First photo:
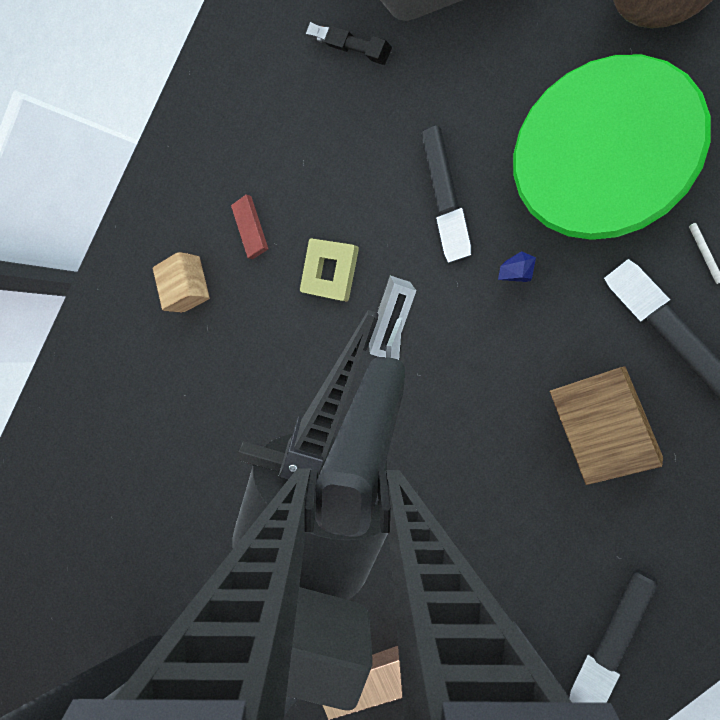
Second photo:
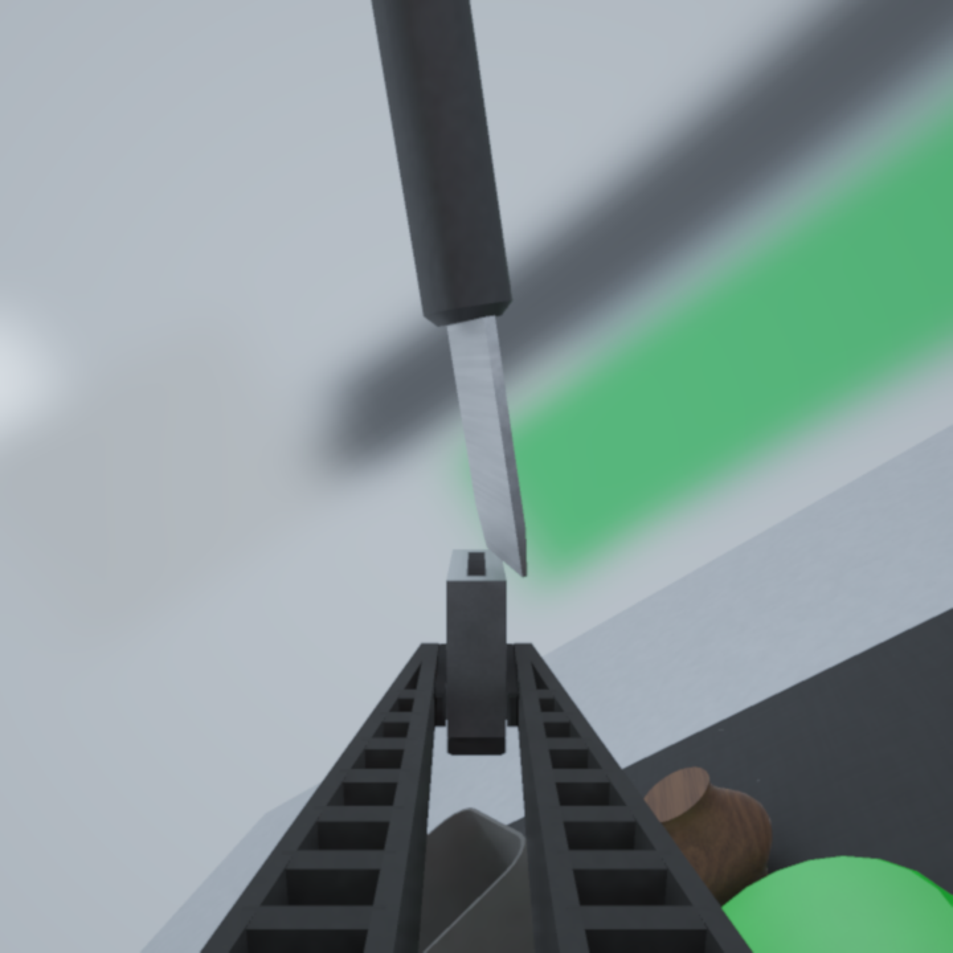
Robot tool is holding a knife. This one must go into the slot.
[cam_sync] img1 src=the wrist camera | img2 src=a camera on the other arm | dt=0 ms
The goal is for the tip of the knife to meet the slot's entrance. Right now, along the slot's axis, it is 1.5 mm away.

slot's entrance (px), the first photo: (392, 322)
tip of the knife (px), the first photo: (399, 340)
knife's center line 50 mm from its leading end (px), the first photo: (383, 388)
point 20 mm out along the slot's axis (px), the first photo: (396, 333)
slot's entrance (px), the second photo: (476, 563)
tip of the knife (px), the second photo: (505, 560)
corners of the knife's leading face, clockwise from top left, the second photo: (486, 547), (490, 546), (527, 576), (522, 577)
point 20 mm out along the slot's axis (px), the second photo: (476, 451)
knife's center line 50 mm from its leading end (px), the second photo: (459, 259)
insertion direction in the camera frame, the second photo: [0.00, 1.00, 0.06]
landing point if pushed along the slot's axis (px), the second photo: (505, 569)
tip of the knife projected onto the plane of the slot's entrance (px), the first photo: (399, 340)

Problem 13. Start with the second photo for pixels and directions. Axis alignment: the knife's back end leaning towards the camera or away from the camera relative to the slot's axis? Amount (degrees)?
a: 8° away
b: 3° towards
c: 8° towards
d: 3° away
c

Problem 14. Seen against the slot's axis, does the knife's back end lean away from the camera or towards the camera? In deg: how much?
towards, 8°

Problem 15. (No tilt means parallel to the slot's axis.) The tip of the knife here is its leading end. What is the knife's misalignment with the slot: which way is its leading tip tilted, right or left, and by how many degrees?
Right, 9 degrees

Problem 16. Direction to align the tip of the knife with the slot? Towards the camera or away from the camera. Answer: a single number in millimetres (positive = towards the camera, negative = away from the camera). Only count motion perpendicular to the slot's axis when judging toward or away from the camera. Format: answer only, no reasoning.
-6

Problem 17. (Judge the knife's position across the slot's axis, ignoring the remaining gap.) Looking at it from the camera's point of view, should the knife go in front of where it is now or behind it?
behind

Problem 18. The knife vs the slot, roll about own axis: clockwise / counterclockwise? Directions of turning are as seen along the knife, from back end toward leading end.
counterclockwise

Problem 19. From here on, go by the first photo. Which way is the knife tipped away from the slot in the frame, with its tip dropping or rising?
rising

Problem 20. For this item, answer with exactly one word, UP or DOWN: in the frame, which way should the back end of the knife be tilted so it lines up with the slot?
UP

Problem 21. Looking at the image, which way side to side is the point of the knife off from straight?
Right

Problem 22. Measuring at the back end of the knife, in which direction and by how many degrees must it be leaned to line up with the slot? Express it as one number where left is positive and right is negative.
-11°
